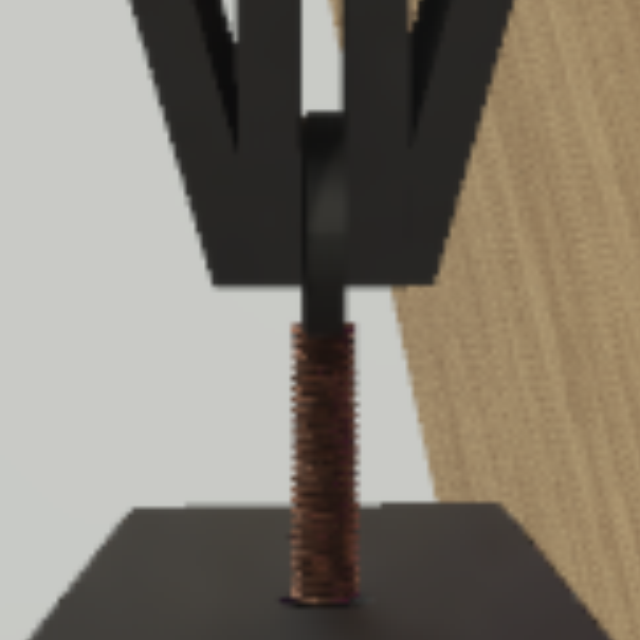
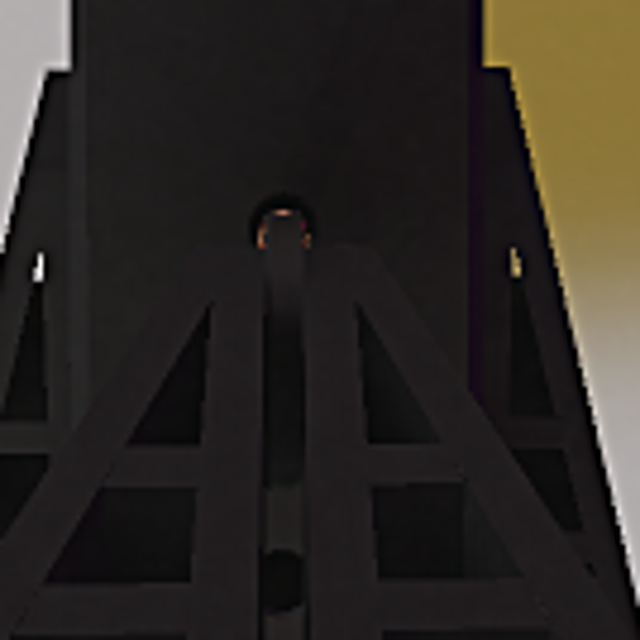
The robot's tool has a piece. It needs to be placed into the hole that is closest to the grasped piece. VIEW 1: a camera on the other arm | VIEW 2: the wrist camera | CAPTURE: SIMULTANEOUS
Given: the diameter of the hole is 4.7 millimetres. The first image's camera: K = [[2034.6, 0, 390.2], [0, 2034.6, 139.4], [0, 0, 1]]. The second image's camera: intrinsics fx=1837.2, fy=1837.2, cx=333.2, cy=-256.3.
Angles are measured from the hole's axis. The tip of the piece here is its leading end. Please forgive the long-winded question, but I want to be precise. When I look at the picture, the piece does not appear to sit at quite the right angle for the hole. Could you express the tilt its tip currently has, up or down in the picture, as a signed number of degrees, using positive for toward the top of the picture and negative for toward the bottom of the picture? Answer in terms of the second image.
+5.4°

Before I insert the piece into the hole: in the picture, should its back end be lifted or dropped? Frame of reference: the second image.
Lifted

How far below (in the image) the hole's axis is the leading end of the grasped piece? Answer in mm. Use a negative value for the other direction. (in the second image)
0

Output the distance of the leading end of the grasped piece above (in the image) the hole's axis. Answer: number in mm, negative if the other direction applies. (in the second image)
0
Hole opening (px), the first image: (325, 600)
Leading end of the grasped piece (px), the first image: (325, 596)
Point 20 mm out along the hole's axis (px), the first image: (322, 252)
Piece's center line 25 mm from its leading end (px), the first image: (322, 161)
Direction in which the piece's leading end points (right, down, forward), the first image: [0.01, 1.00, 0.03]
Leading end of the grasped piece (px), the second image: (283, 232)
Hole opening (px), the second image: (283, 227)
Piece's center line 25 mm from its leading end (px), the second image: (283, 372)
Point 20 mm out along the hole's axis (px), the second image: (283, 305)
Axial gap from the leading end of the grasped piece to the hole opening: 0 mm
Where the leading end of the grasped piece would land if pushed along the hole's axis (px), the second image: (283, 231)
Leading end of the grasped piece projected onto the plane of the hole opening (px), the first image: (325, 601)

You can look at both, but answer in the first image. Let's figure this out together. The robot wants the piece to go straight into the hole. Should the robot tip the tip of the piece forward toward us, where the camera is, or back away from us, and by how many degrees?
Forward toward us, 5.4 degrees.

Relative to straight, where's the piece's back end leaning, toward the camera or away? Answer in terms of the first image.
It's leaning toward the camera.
